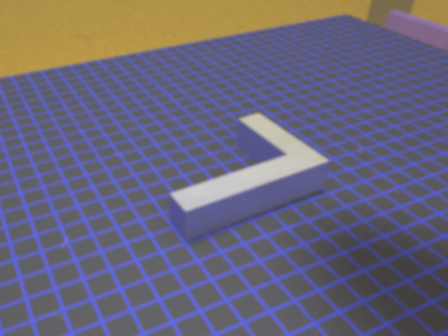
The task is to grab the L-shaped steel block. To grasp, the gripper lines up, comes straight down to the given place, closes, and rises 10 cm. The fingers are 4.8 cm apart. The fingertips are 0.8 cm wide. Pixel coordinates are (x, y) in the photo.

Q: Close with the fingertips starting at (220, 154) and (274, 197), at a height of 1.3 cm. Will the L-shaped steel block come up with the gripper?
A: Yes.
